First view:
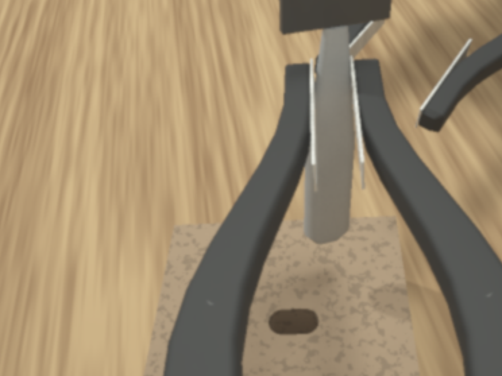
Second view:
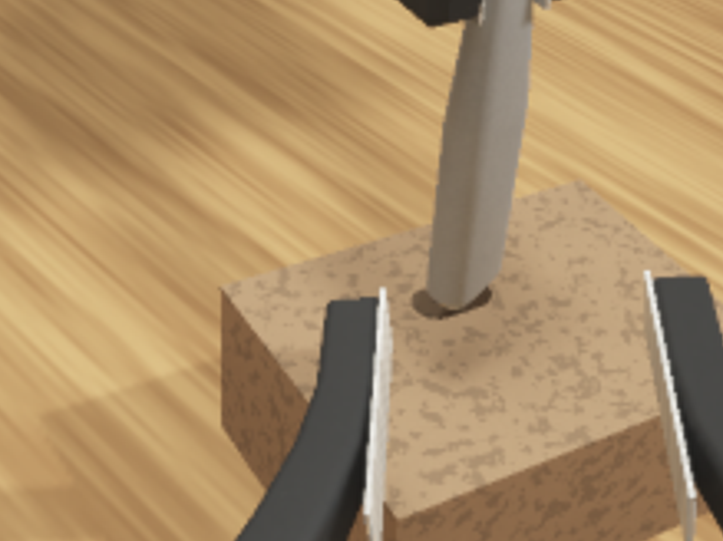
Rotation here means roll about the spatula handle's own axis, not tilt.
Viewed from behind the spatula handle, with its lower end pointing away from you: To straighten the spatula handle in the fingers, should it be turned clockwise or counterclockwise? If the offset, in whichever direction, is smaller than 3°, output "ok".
clockwise

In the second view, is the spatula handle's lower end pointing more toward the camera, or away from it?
away

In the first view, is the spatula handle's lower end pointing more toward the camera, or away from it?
away
